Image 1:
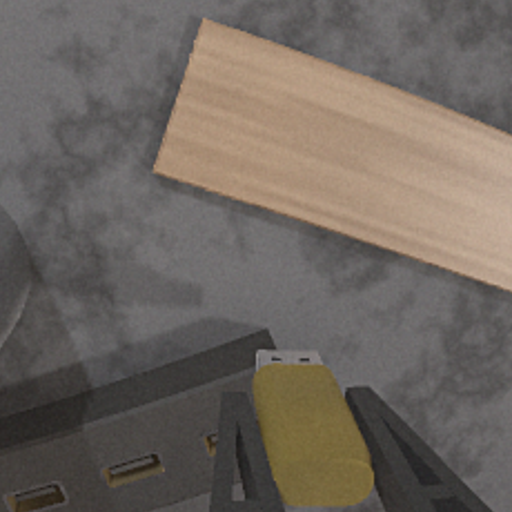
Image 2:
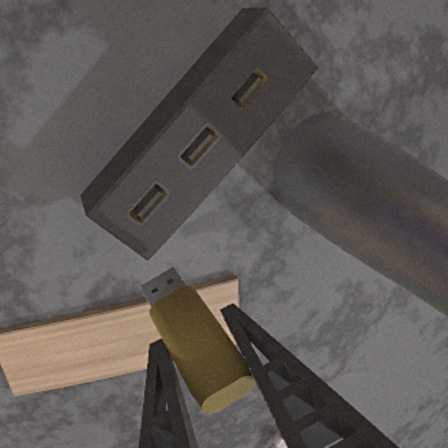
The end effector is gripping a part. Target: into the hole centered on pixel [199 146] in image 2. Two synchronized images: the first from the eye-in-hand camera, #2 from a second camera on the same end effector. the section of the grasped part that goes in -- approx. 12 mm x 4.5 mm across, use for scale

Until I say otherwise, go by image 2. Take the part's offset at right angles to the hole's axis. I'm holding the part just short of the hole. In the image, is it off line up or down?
down
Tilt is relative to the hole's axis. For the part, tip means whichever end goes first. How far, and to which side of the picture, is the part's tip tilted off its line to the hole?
5° to the left
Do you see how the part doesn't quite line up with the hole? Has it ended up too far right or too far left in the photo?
It's ended up too far left.
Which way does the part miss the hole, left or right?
left
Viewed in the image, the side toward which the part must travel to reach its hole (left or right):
Right
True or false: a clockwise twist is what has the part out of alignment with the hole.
True
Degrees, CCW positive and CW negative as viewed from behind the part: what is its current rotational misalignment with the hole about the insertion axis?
-22°
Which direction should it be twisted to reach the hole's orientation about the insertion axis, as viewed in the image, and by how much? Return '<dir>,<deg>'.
counterclockwise,22
